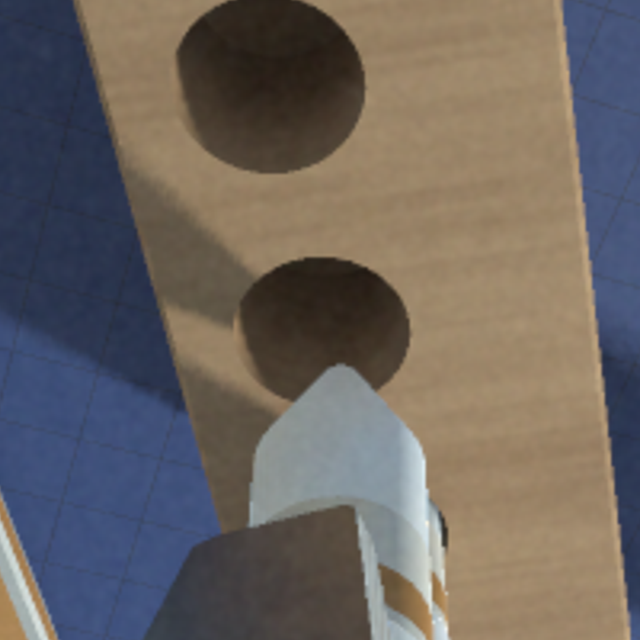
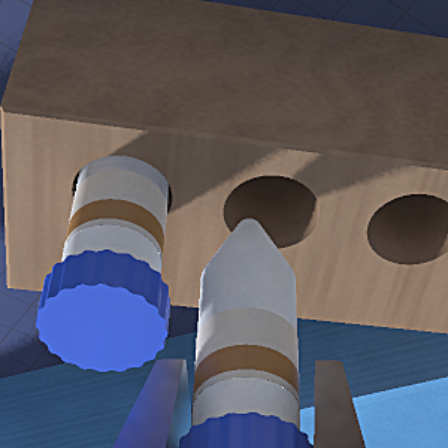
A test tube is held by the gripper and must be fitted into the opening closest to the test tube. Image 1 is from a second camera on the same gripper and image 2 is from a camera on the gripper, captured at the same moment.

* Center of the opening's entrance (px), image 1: [322, 333]
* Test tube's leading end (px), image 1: [341, 382]
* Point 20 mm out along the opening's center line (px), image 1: [320, 492]
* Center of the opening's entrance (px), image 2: [271, 213]
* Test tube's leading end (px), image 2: [249, 227]
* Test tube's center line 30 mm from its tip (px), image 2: [246, 391]
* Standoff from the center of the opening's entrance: 2.4 mm
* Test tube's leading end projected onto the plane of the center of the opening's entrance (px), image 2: [249, 215]
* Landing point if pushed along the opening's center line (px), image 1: [340, 364]

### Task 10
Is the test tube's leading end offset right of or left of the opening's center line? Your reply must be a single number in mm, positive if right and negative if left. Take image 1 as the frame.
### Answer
1.5

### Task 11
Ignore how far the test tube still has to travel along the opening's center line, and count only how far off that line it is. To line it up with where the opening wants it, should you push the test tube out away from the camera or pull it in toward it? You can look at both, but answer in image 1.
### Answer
Pull in

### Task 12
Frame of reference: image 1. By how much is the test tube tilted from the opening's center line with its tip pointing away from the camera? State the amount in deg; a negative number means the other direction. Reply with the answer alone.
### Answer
-0.4
